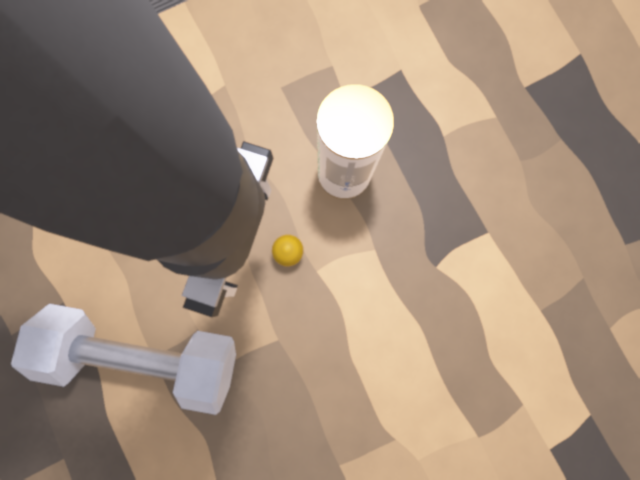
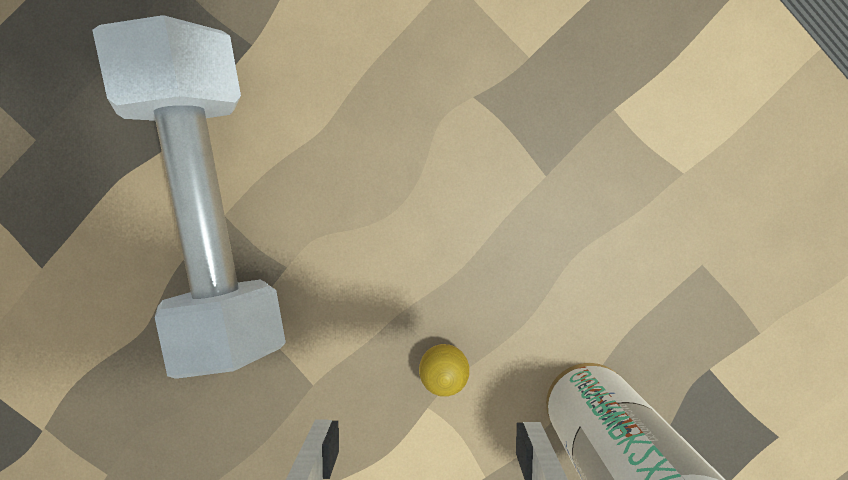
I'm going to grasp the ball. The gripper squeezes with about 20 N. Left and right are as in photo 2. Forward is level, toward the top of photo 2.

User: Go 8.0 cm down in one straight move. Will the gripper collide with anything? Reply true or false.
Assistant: false
